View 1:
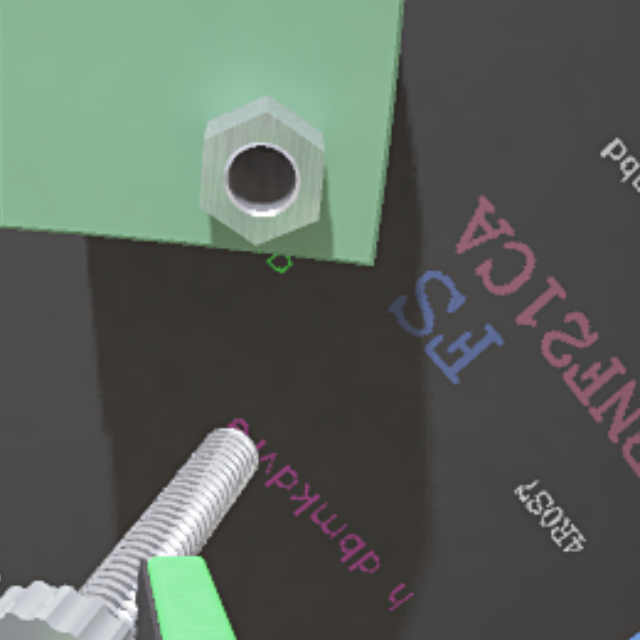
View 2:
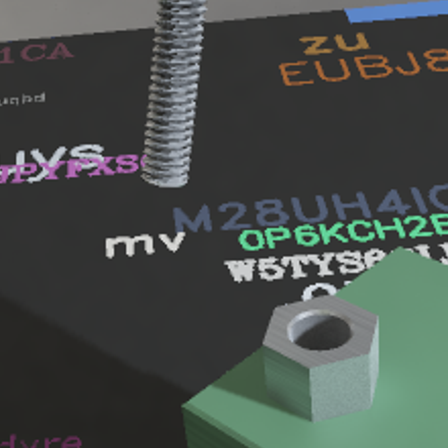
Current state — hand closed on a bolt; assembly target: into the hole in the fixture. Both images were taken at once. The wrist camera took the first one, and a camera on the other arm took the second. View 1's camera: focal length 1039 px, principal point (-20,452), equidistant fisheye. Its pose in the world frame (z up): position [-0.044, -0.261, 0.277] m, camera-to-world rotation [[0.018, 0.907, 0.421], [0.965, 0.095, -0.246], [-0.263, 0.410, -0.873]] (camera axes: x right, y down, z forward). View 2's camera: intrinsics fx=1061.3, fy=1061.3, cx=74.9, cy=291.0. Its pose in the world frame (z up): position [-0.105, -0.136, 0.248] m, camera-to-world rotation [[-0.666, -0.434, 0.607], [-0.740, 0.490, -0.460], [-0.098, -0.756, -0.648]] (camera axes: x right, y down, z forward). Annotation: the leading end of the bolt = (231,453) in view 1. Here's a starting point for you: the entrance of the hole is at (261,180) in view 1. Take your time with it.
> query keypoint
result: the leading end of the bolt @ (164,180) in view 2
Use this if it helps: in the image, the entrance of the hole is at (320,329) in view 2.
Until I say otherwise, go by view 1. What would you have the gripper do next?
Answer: Tilt the bolt's tail end 17° right, pivoting on its tip. Shift the bolt 0.9 mm right and 40.6 mm towards the camera. Then slide it straight in.
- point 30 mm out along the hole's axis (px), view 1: (257,240)
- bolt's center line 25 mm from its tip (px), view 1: (172,531)
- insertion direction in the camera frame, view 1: [0.26, -0.51, 0.82]
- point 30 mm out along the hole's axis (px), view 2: (313,196)
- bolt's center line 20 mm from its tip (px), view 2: (173,85)
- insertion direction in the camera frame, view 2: [0.17, 0.80, 0.57]
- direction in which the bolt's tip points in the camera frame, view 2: [-0.06, 0.91, 0.42]
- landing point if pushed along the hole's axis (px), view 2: (175,257)
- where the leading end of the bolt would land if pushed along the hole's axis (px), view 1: (237,397)
